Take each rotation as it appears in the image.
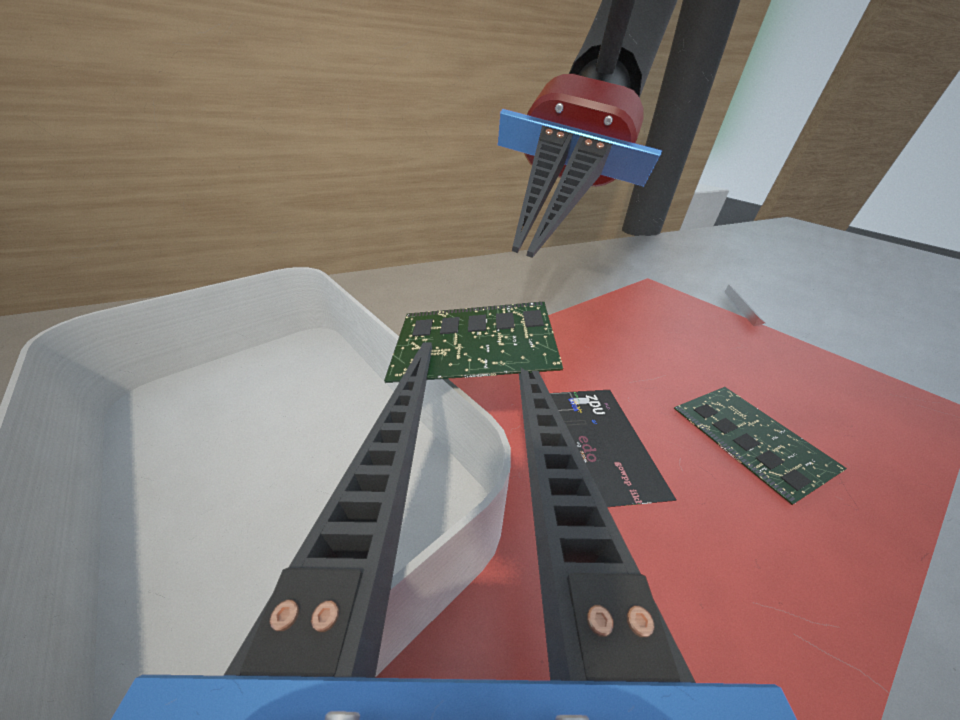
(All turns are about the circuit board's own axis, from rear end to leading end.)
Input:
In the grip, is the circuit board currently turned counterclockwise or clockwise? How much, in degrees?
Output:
7° counterclockwise

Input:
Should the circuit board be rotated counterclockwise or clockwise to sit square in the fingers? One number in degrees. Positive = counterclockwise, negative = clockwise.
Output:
-7
